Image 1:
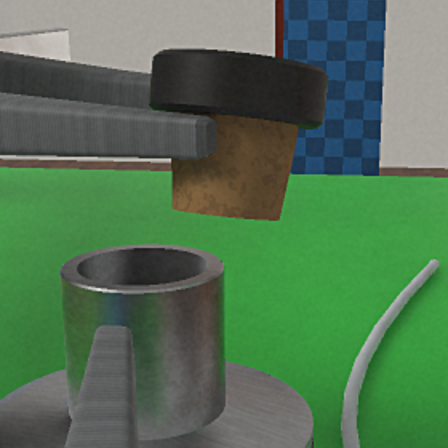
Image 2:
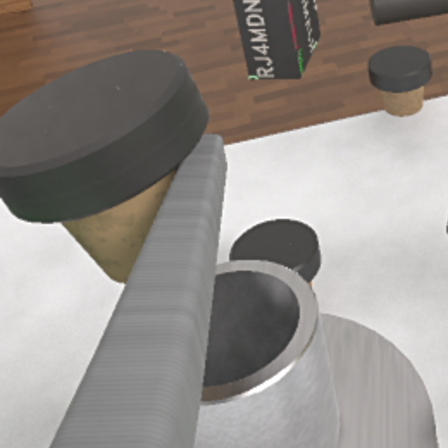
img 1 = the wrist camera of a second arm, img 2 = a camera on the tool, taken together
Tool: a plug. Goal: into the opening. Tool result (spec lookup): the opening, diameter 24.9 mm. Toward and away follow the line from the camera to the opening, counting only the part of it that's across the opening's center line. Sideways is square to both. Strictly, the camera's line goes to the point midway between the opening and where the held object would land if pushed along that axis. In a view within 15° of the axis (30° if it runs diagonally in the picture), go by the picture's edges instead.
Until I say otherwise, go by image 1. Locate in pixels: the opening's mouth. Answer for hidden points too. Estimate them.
(142, 265)
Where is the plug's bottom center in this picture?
(226, 214)
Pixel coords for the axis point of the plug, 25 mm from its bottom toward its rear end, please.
(239, 83)
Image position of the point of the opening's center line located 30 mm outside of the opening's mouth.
(137, 107)
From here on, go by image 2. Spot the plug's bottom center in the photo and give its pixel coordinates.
(162, 239)
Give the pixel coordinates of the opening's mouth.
(225, 324)
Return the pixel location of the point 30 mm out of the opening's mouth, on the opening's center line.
(184, 180)
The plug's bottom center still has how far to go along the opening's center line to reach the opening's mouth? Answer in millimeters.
8.9 mm
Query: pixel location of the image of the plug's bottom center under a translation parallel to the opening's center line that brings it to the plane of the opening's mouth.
(174, 276)
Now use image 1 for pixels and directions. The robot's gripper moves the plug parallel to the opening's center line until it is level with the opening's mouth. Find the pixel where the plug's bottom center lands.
(226, 258)
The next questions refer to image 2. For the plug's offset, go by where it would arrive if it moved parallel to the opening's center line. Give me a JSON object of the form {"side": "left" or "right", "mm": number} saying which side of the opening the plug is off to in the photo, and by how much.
{"side": "left", "mm": 5.7}
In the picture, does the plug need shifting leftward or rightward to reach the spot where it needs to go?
It needs shifting rightward.
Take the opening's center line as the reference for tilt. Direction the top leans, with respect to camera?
Away from the camera.
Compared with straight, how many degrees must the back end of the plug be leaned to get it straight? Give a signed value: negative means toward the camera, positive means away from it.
-5.7°
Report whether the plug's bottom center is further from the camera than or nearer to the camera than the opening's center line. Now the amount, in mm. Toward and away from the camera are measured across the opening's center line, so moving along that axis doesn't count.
further, 15.6 mm
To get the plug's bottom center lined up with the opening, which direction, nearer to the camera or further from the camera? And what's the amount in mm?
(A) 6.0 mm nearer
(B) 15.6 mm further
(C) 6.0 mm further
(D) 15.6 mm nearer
D
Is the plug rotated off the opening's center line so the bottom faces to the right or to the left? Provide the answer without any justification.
right
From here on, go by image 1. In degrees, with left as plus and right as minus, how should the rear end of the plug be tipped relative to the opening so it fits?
+6.8°
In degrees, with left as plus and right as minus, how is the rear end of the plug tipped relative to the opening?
-6.8°
